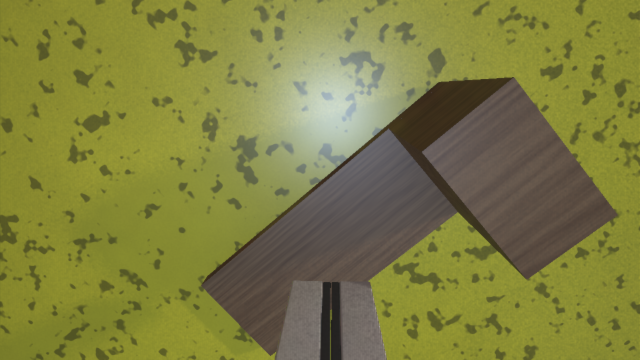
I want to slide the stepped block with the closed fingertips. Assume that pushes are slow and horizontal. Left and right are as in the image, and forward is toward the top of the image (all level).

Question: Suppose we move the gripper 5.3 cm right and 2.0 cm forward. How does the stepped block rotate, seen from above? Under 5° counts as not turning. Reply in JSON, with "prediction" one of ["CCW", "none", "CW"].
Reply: {"prediction": "CCW"}

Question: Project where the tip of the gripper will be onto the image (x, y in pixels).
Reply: (512, 233)

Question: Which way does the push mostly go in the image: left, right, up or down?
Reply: right

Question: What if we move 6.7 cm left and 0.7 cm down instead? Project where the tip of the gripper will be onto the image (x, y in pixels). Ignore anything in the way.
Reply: (126, 281)

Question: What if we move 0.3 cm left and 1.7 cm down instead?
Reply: (321, 270)
